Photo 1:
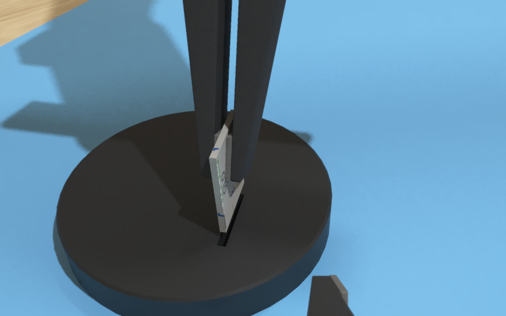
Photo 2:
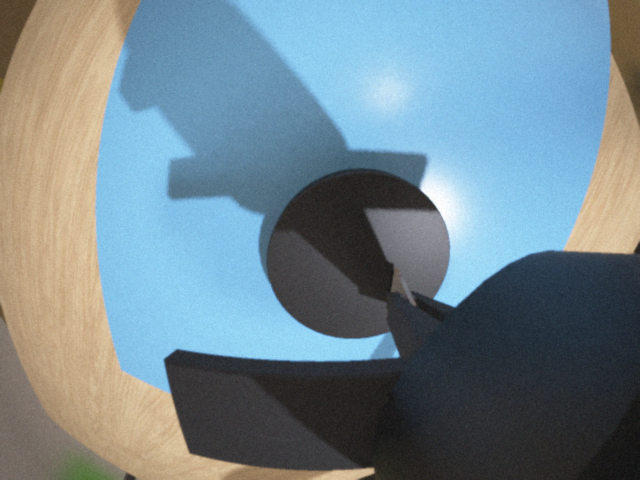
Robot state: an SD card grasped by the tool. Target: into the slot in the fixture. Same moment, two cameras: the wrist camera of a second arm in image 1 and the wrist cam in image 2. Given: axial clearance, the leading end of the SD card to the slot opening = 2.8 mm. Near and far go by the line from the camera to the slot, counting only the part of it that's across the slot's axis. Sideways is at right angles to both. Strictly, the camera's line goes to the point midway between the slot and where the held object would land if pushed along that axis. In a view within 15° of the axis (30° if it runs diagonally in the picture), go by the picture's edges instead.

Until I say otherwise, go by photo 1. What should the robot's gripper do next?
Shift the SD card 0.8 mm to the left and 3.0 mm nearer to the camera. Then slide it straight in.
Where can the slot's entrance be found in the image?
[231, 218]
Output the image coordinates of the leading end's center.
[232, 206]
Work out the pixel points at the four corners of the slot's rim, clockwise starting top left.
[236, 193], [244, 194], [225, 246], [216, 245]
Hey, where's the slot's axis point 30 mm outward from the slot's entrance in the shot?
[225, 150]
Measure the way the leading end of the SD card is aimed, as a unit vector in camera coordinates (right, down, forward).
[0.06, 0.76, 0.65]
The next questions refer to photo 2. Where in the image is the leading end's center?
[393, 287]
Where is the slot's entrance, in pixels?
[391, 289]
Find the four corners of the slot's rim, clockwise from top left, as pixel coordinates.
[391, 269], [397, 269], [391, 308], [386, 308]
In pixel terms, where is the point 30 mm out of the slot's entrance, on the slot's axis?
[407, 325]
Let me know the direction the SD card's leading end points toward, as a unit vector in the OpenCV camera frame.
[0.03, -0.39, 0.92]
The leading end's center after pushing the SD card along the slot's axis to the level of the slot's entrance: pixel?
[392, 284]
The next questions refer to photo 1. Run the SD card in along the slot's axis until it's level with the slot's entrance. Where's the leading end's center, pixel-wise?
[233, 212]
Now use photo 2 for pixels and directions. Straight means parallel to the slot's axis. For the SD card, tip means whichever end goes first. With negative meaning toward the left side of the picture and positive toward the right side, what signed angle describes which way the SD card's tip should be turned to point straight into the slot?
-2°
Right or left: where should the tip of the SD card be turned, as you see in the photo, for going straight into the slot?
left
